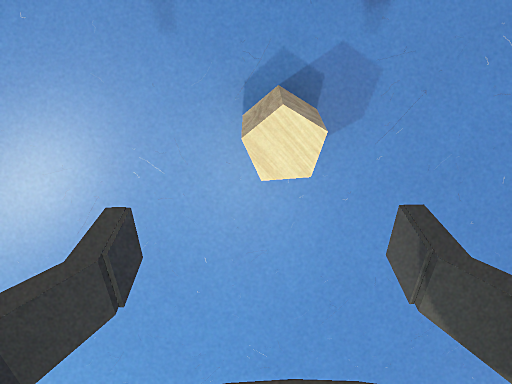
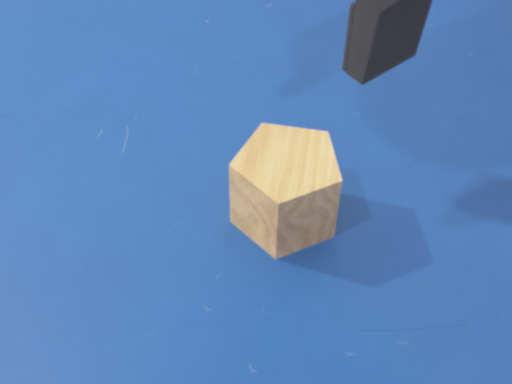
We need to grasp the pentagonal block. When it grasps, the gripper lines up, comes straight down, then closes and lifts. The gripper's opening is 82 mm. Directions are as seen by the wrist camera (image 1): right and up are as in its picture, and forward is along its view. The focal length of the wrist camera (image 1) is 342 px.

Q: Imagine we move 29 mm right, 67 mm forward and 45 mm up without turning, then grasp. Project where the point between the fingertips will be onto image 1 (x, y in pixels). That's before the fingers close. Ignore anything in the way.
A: (317, 131)

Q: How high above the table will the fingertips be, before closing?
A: 16 mm

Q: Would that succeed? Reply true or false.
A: true

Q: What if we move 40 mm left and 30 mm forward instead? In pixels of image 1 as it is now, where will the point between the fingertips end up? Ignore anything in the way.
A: (165, 223)
